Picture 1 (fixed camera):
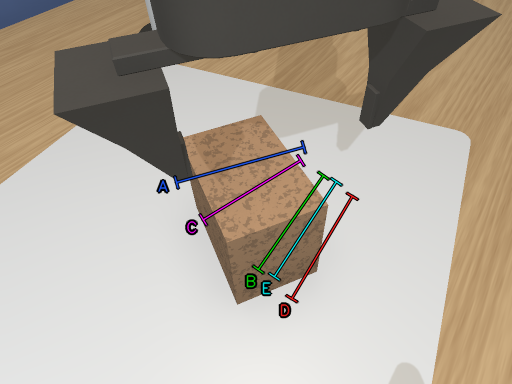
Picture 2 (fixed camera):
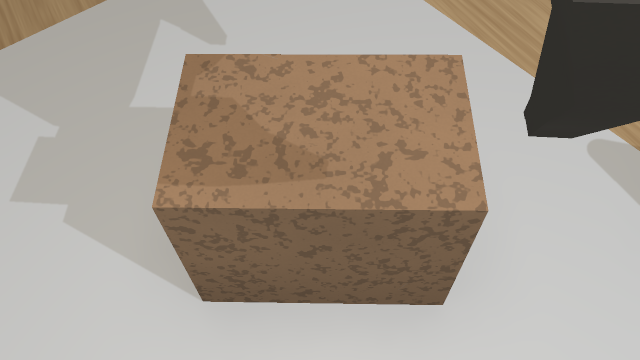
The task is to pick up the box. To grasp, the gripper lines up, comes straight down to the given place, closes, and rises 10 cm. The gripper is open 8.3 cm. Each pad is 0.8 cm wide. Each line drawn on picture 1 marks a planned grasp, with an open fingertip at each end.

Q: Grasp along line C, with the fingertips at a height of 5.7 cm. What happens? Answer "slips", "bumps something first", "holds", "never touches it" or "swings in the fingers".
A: holds
